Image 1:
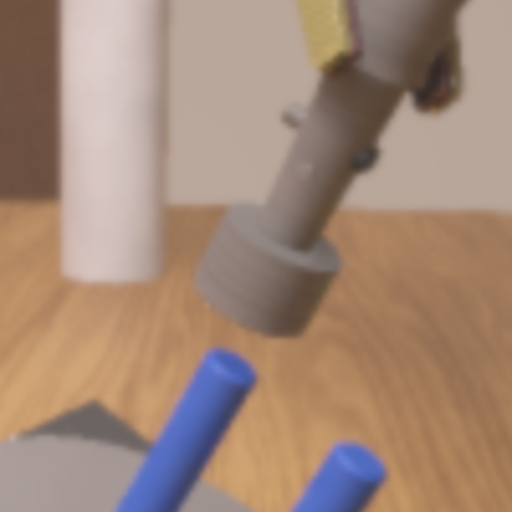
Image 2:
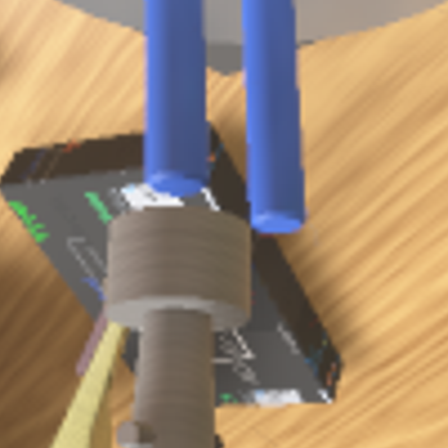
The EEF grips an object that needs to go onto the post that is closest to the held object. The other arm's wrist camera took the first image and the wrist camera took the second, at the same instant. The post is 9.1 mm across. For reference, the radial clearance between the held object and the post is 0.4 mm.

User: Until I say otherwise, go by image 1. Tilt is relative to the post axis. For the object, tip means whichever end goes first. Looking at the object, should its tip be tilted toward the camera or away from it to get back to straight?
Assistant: toward
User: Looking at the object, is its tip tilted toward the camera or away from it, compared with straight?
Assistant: away
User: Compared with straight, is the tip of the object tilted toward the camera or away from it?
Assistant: The tip is tilted 2° away from the camera.
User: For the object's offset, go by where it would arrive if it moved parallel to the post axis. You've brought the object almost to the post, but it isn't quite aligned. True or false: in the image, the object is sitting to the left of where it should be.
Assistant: True
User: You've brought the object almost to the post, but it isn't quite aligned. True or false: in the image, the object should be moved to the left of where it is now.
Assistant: False
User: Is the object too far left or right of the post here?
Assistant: left
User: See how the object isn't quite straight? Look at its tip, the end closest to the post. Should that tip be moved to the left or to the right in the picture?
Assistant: Left
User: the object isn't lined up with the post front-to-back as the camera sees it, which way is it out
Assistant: back, away from the camera
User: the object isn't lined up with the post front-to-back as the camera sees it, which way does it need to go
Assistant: forward, toward the camera
